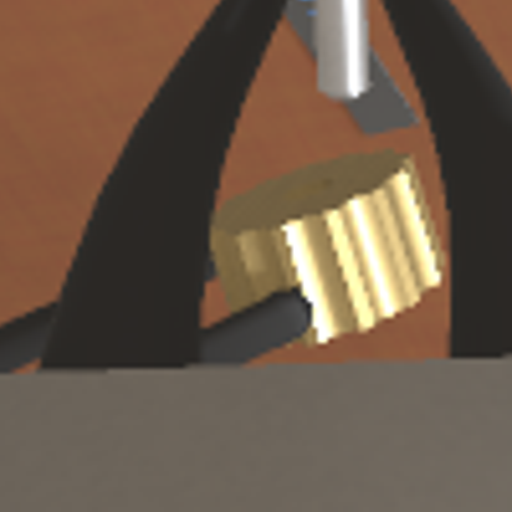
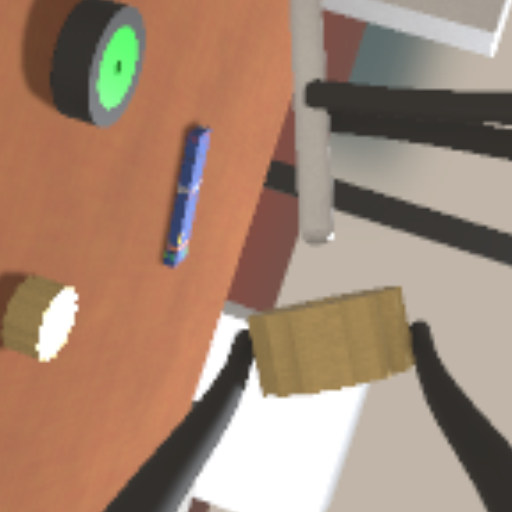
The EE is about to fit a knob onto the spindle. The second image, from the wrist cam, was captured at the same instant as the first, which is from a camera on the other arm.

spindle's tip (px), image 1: (344, 93)
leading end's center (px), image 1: (306, 190)
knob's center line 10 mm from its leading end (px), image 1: (329, 261)
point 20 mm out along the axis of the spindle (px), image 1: (350, 232)
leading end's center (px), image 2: (323, 301)
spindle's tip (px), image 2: (317, 241)
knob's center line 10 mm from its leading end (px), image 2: (333, 353)
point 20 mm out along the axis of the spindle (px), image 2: (322, 339)
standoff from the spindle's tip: 13.9 mm
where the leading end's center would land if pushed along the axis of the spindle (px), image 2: (319, 231)
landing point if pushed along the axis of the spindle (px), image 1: (302, 93)
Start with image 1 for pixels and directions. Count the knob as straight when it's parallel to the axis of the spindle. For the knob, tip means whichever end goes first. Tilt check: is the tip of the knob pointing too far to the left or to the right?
left
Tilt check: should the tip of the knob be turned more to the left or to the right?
right
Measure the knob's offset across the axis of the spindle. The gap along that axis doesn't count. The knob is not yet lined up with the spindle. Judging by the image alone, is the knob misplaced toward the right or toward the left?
Toward the left
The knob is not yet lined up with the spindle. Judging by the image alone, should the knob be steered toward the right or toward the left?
Toward the right
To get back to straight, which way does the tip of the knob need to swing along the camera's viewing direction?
Toward the camera
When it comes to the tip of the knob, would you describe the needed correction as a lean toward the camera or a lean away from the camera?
Toward
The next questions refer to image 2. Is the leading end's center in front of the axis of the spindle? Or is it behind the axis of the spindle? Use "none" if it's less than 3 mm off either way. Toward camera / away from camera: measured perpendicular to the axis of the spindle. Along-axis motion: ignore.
in front
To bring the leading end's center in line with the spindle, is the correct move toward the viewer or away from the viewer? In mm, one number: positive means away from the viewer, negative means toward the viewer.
+5.7
